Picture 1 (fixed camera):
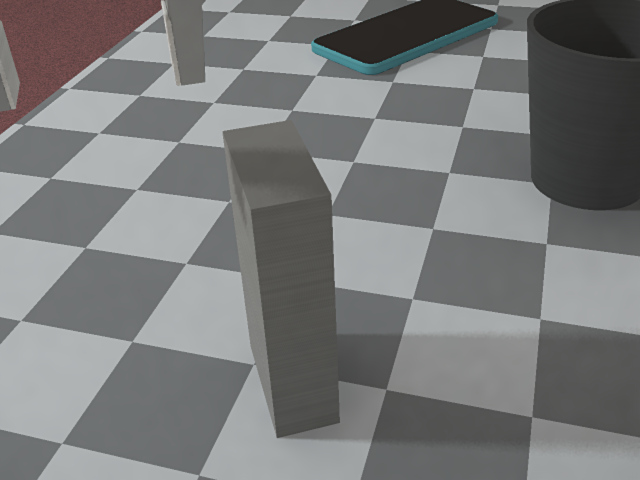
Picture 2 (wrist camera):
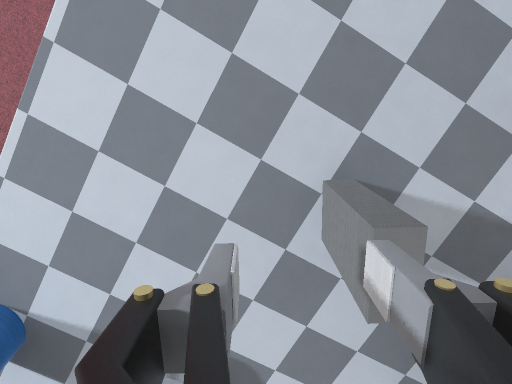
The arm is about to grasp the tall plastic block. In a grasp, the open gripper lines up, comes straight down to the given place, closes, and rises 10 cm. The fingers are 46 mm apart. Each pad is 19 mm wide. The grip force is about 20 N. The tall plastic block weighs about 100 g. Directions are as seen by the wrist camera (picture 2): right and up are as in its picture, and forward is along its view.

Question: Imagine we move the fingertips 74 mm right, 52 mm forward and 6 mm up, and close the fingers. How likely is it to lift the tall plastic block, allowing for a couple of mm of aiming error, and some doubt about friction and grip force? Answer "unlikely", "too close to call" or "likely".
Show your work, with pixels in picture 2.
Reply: Open fingertips: (381, 231) and (466, 229)
Their height above the table: 72 mm
Way in: a finger hits the tall plastic block at (403, 272).
Answer: unlikely

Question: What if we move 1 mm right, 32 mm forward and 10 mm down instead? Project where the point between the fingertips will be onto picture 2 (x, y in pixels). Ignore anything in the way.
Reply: (292, 270)

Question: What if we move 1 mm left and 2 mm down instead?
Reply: (298, 270)
